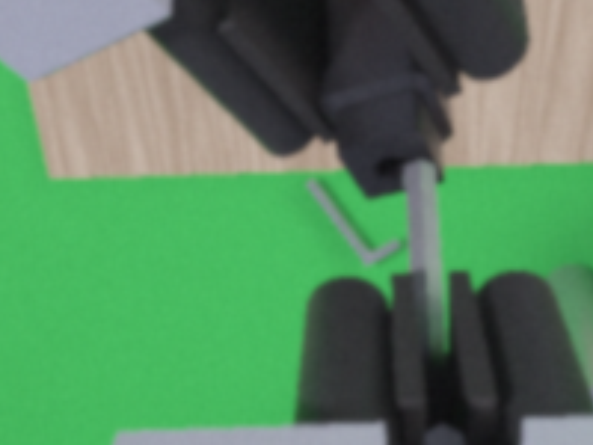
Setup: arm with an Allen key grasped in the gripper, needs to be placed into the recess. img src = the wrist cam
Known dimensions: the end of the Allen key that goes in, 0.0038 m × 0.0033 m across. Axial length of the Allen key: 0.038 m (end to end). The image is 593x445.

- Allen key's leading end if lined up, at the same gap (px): [392, 175]
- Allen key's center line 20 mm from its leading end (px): [428, 333]
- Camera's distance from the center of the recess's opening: 10.6 cm
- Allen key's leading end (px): [419, 168]
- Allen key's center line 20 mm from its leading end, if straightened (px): [431, 332]
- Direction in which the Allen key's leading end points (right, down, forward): [-0.02, -0.91, 0.42]

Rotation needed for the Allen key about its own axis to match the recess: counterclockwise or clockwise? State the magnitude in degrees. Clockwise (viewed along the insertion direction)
Hard to tell from this view: probably between 9 degrees clockwise and 26 degrees counterclockwise. A closer look or another angle would help.

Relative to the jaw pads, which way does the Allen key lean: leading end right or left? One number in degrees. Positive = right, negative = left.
0
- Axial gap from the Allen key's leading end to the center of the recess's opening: 1.0 mm
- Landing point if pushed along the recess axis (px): [419, 161]

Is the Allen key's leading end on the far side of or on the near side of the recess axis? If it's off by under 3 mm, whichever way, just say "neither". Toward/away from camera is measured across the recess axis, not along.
neither
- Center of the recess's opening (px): [391, 167]
